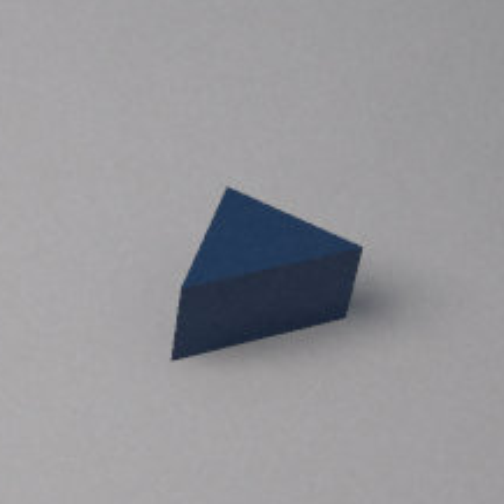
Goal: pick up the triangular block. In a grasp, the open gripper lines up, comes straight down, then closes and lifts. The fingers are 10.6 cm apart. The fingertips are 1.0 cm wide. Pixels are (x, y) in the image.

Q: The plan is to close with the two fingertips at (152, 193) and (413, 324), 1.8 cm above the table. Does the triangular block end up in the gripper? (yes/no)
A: yes
